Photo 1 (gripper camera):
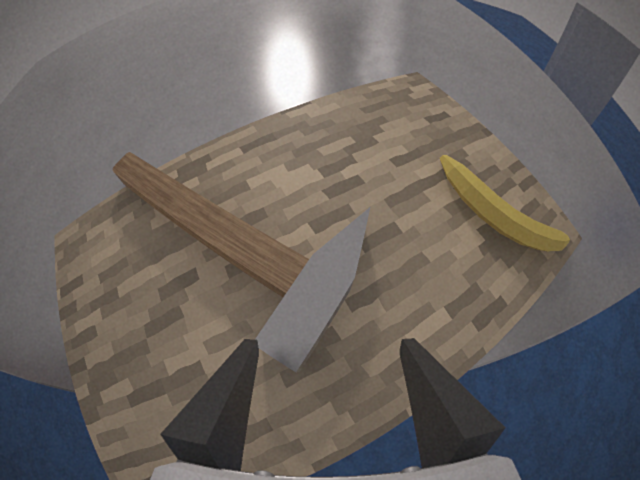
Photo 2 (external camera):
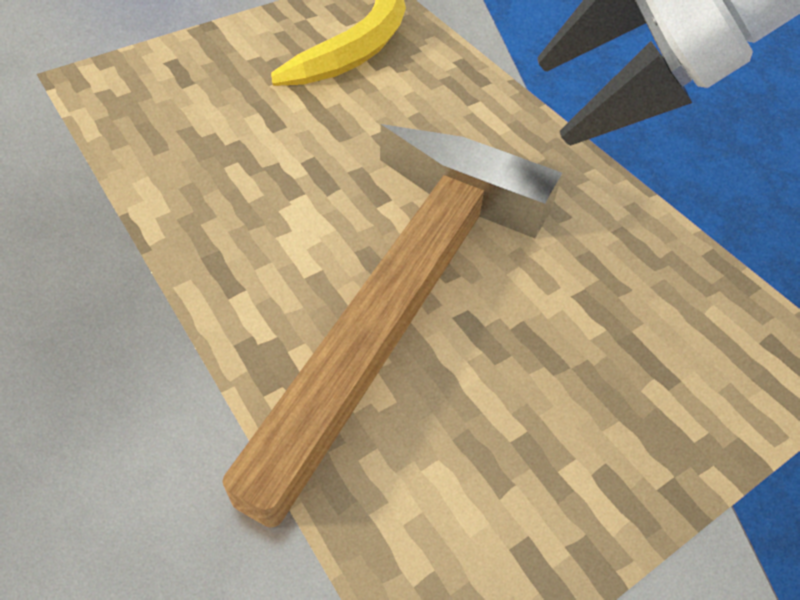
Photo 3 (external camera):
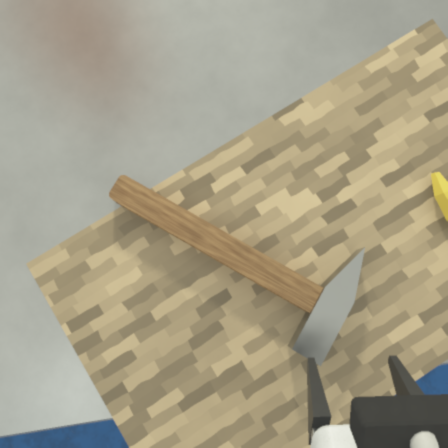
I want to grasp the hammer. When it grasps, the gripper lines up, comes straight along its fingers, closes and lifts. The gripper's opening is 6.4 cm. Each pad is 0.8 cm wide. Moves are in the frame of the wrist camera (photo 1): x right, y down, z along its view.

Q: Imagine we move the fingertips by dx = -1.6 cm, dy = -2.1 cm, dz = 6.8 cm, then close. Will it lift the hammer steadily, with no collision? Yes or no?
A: No
